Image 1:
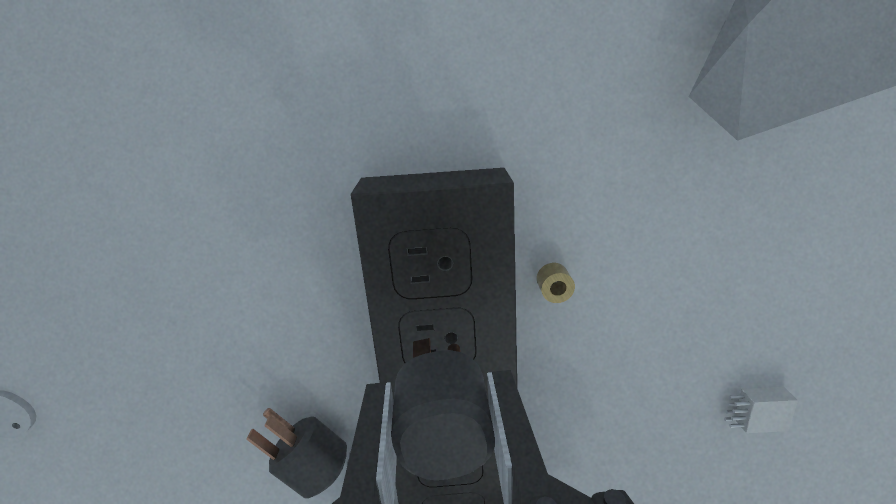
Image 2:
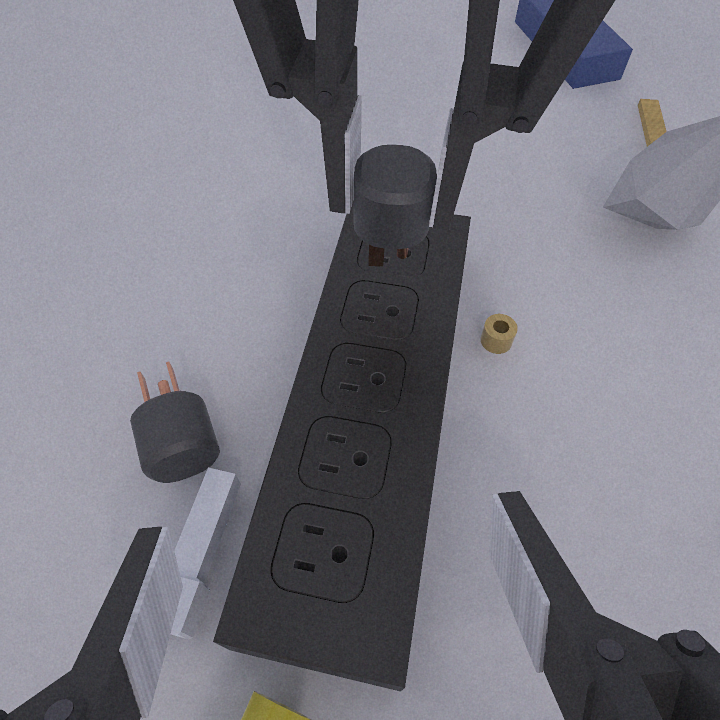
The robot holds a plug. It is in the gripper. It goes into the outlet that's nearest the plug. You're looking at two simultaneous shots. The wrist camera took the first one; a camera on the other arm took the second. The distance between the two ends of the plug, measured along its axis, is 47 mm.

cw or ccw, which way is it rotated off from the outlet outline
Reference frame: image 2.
ccw

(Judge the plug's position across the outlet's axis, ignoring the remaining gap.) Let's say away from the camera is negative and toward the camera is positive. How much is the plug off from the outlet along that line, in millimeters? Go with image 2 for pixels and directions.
-10.6 mm

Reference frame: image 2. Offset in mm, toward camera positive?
-10.6 mm

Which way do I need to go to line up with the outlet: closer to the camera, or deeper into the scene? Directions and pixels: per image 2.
Closer to the camera.

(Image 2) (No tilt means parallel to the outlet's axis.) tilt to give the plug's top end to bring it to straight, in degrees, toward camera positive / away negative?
-1.9°

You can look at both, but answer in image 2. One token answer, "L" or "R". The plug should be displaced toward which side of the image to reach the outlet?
L
